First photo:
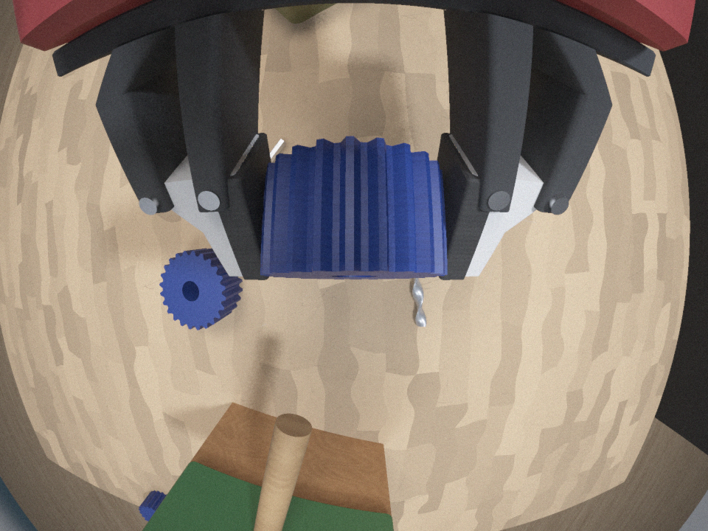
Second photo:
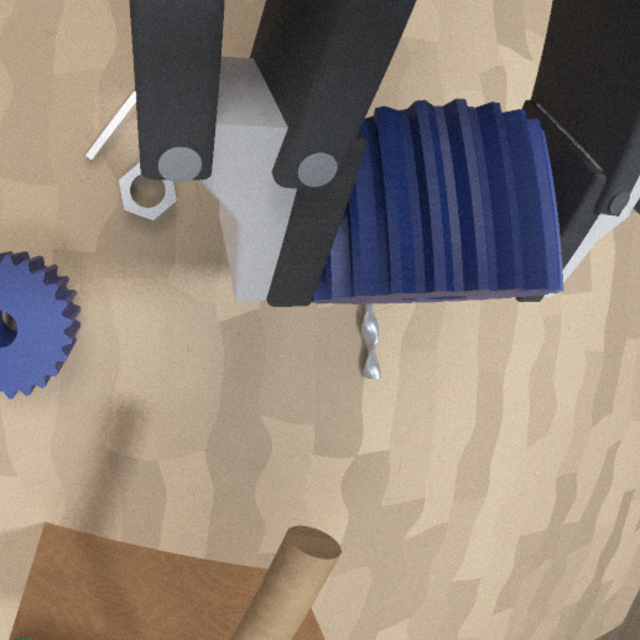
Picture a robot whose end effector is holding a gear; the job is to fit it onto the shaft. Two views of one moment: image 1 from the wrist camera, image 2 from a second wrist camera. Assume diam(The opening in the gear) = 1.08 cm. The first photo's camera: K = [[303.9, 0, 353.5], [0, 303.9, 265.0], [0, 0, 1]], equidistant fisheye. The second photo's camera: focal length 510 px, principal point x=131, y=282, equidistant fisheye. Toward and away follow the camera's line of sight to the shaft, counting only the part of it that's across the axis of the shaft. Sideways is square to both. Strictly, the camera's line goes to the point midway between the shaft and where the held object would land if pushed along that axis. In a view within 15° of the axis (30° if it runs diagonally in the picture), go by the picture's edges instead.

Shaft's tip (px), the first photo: x=293, y=424
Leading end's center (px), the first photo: x=353, y=276
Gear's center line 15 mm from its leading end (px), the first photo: x=353, y=212
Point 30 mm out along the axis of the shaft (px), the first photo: x=319, y=327
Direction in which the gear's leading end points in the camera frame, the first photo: [0.00, 1.00, -0.08]
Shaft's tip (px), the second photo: x=314, y=541
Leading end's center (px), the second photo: x=434, y=298
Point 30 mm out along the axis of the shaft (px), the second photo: x=384, y=378
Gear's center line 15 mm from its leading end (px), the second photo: x=428, y=203
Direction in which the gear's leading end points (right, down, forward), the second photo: [0.00, 1.00, -0.08]
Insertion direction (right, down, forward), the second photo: [-0.27, 0.96, 0.11]
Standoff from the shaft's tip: 44.1 mm
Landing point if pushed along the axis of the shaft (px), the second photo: x=336, y=544
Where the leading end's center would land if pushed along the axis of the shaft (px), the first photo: x=309, y=428
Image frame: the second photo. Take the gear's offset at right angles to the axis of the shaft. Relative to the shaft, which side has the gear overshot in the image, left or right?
Right
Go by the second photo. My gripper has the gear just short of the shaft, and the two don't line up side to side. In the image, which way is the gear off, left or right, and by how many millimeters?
Right, 3.6 mm
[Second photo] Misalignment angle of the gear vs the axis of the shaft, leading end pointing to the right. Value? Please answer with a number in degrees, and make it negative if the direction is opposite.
19
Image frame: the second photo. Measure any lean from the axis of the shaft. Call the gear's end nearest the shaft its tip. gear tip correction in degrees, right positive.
-19
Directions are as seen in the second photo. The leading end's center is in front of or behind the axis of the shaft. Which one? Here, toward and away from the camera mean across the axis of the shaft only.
Behind
